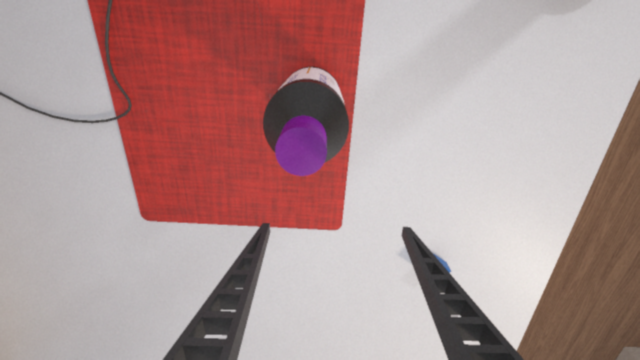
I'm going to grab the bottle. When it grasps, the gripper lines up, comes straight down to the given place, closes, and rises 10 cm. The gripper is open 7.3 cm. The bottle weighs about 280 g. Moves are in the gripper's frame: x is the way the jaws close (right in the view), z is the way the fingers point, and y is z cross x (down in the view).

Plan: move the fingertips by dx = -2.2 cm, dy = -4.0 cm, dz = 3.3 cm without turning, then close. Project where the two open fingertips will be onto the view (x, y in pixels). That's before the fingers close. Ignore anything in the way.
(239, 139) and (361, 142)

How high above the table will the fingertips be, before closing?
15.4 cm

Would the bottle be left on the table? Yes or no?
No
